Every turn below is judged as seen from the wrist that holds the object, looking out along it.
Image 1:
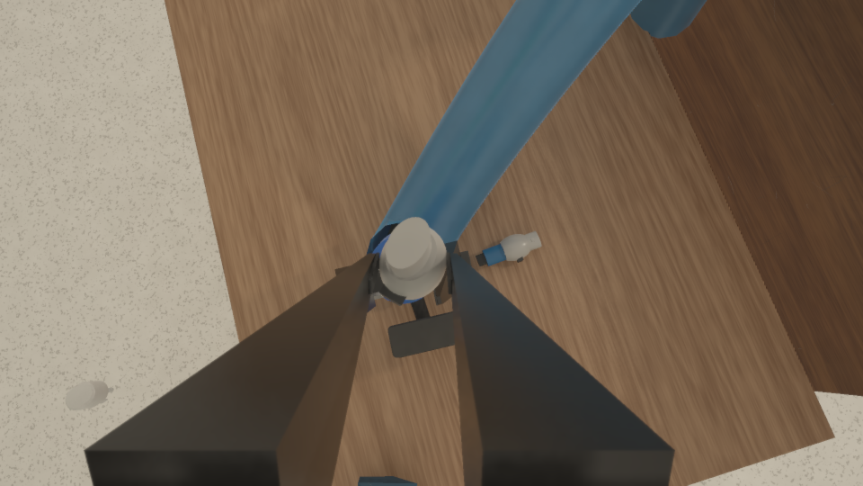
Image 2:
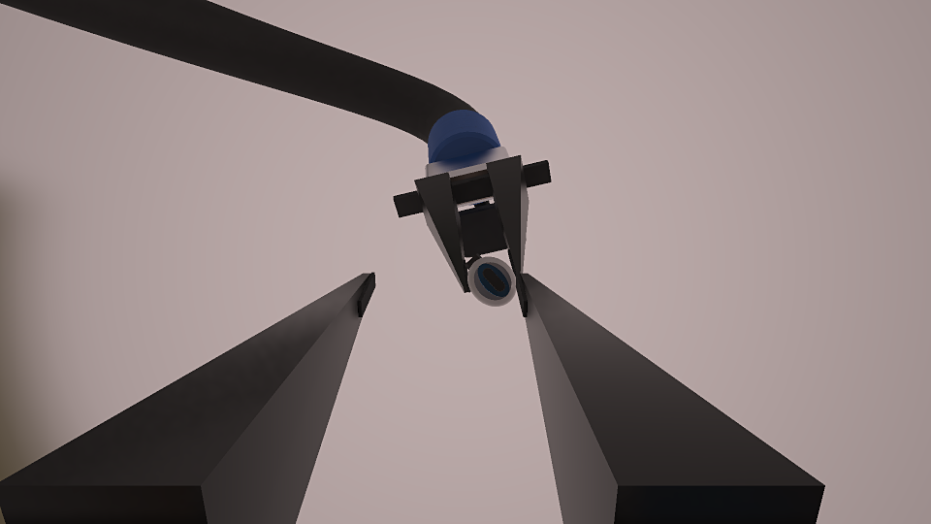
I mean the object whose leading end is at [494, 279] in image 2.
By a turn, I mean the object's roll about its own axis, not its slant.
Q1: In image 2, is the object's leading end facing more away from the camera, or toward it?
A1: Toward
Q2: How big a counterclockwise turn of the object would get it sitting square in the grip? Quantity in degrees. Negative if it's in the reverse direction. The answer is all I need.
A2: 30
